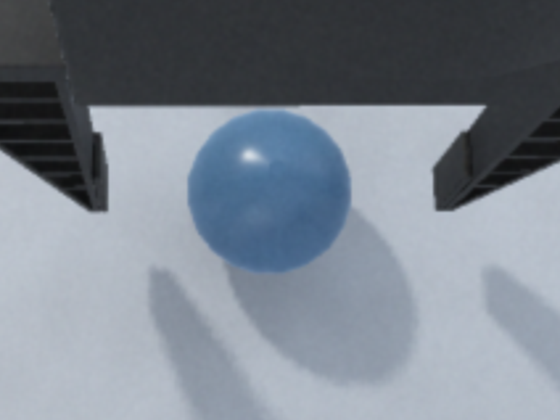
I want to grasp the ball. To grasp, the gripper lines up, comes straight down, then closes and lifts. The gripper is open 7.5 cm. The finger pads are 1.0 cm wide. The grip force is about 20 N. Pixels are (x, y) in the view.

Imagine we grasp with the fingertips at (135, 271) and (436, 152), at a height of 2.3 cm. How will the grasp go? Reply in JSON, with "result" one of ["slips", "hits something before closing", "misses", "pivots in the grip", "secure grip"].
{"result": "secure grip"}
